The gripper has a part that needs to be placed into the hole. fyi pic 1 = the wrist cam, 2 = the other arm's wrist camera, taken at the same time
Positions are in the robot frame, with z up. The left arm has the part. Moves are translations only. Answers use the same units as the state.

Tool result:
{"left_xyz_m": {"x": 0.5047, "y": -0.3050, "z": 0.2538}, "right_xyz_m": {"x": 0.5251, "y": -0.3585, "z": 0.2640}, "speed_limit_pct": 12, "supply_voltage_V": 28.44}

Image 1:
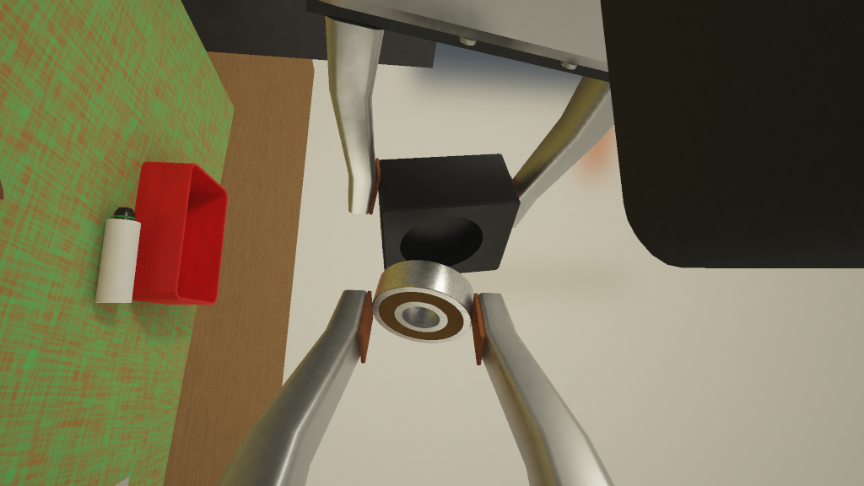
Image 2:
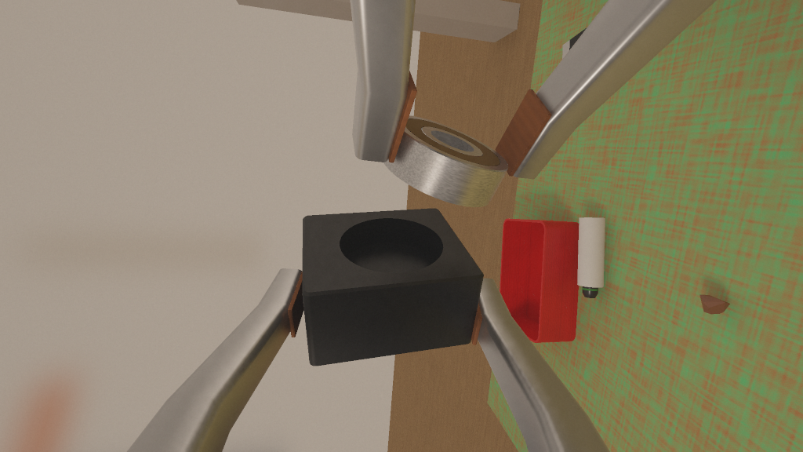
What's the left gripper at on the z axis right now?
0.2538

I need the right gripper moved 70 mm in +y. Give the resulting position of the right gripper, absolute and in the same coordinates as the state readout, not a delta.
{"x": 0.5251, "y": -0.2885, "z": 0.2640}
